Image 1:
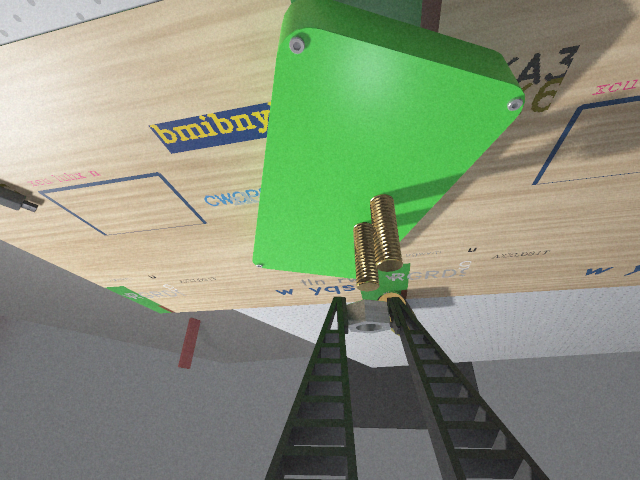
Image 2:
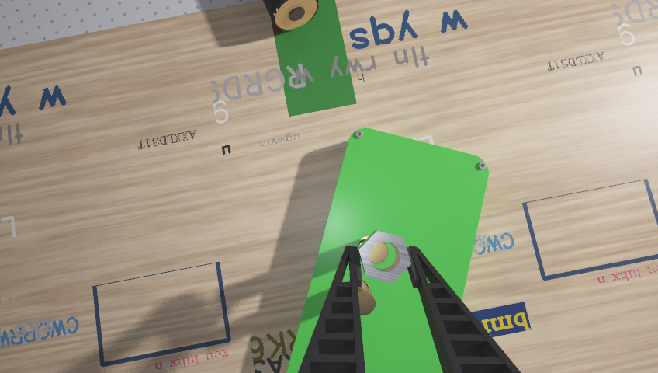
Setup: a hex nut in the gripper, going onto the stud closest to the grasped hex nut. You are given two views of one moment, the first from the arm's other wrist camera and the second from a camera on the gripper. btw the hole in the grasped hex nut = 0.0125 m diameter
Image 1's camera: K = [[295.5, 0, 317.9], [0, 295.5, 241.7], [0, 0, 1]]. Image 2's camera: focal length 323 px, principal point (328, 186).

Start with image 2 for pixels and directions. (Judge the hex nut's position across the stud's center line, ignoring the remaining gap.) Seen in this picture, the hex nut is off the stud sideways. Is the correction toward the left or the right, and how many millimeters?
Toward the left, 1.0 mm
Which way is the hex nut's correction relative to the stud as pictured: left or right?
Left
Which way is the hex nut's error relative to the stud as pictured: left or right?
Right
